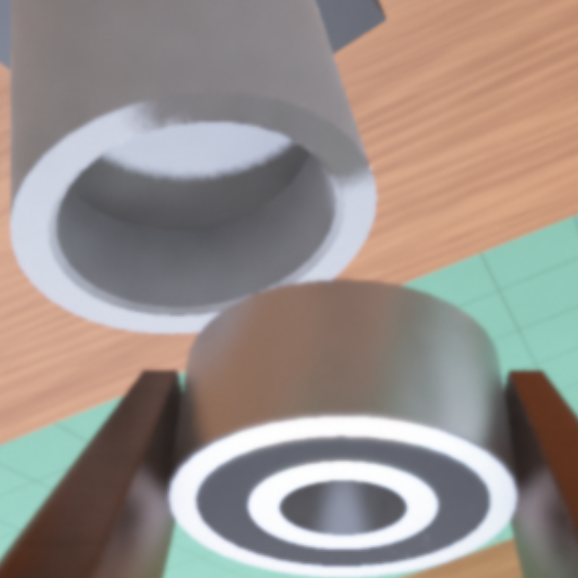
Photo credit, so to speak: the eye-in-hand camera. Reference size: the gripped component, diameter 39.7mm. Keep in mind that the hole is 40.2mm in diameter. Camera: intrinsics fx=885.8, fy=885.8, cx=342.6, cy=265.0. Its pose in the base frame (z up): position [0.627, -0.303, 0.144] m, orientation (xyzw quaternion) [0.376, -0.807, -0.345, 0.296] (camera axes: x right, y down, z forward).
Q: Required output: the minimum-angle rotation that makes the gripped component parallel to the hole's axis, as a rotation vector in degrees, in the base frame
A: [8, -10, 0]
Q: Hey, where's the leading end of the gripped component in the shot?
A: (343, 379)
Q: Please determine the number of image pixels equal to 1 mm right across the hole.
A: 7.0
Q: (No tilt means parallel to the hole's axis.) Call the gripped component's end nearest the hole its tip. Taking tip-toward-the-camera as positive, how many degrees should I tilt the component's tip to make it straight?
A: 5 degrees
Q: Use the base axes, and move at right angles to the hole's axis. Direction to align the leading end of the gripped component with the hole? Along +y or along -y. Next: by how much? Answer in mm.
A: +y, 12.3 mm
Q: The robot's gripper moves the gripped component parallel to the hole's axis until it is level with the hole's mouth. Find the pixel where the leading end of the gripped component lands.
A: (300, 212)
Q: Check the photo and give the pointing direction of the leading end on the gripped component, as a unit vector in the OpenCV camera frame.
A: [0.00, -0.75, 0.66]
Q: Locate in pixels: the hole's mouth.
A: (202, 230)
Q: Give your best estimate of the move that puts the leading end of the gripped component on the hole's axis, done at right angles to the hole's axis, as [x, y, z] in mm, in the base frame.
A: [7.7, 12.3, 0.0]
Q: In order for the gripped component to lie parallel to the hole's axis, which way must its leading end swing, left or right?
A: left
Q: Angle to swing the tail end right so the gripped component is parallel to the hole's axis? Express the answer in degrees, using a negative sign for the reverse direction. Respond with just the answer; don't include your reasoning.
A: 12
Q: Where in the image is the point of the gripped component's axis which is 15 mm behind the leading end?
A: (343, 487)
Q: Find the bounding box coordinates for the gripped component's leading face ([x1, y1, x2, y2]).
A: [186, 279, 499, 455]
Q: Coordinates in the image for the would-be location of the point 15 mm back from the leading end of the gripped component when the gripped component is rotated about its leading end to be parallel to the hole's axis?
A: (371, 488)
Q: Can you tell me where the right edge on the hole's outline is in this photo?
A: (337, 203)
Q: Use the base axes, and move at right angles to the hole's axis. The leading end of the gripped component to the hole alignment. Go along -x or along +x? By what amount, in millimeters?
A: +x, 7.7 mm
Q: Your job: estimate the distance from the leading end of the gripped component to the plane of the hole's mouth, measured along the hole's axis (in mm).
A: 28.5 mm
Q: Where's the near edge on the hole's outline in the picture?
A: (173, 131)
